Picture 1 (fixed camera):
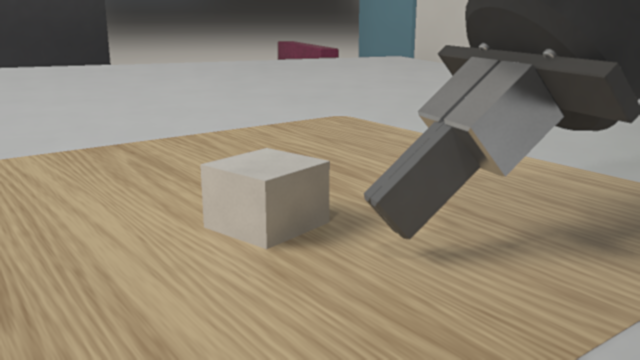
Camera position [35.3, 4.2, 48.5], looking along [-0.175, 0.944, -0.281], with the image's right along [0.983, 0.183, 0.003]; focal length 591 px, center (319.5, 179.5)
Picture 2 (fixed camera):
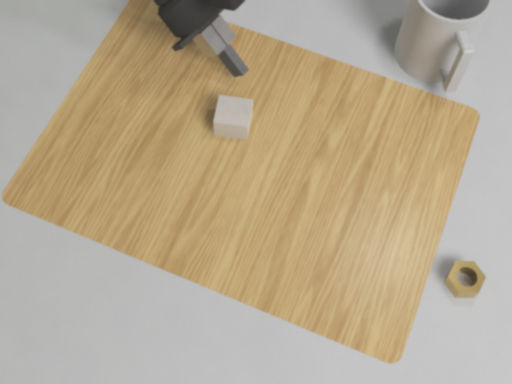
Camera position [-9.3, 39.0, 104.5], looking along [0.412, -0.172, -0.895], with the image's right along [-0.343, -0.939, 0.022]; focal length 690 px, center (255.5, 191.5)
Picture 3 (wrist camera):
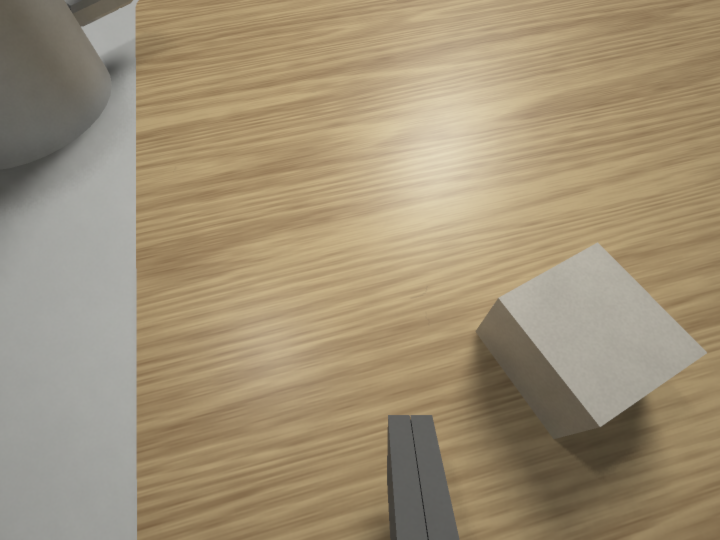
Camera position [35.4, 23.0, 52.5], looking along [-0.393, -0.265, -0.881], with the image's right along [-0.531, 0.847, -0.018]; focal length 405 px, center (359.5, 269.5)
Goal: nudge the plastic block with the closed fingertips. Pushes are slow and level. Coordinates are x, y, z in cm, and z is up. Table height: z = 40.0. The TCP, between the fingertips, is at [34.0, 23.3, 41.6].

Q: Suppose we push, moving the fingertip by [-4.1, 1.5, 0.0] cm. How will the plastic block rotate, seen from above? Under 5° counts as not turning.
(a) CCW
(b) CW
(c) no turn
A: b

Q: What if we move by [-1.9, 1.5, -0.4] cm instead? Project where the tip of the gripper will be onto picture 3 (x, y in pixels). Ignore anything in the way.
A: [492, 412]

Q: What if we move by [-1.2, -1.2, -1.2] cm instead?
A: [386, 387]
